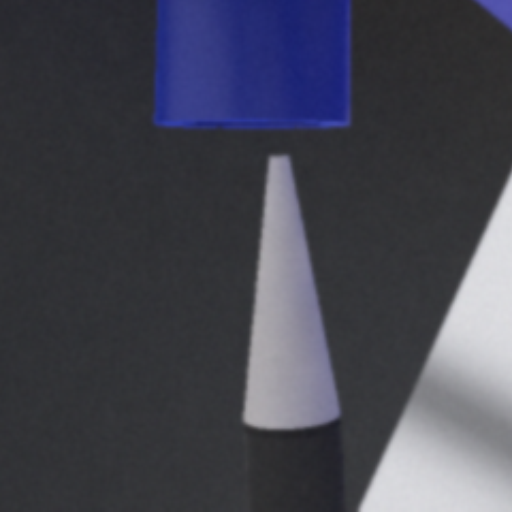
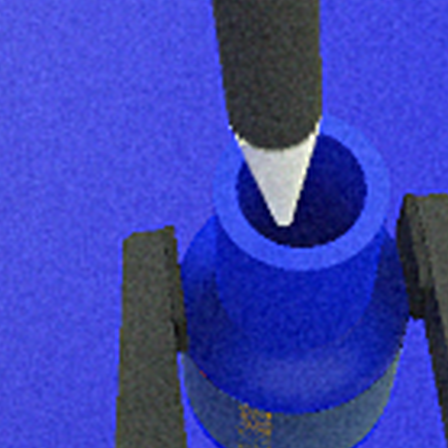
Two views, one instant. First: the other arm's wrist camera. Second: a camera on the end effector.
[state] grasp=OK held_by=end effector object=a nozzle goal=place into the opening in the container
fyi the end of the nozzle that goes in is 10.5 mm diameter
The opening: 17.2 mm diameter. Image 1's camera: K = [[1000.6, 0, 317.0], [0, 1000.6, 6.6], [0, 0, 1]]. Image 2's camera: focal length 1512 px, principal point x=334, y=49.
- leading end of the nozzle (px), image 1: x=279, y=156
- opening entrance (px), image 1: x=253, y=124
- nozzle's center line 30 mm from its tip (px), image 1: x=293, y=435
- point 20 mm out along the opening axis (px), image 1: x=251, y=297
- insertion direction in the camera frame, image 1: [0.00, -0.99, 0.16]
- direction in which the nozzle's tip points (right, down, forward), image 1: [-0.06, -0.99, 0.15]
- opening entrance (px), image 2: x=301, y=187
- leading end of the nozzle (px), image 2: x=283, y=218
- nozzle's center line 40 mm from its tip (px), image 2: x=270, y=55
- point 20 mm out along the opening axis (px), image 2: x=307, y=114
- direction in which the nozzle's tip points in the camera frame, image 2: [0.00, 0.52, 0.86]
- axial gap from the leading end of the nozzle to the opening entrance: 3.9 mm
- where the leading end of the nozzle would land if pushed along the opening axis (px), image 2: x=282, y=231
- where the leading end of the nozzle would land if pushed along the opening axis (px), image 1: x=279, y=122

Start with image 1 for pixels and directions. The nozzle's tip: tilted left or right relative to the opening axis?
left

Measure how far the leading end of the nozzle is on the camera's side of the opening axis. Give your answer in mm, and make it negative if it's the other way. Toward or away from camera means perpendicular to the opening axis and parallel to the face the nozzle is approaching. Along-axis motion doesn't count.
5.9

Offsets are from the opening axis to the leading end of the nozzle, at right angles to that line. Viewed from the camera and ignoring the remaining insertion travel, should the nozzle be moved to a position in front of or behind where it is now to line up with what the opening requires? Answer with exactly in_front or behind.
behind

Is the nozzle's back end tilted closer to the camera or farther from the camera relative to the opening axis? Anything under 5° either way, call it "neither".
neither

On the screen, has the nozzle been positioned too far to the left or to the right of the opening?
It has been positioned too far to the right.

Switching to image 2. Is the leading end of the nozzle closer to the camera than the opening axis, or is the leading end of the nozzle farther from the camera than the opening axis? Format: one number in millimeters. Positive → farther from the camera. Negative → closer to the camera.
-6.3

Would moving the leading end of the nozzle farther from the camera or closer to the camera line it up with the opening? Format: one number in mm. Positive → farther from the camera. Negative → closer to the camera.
6.3
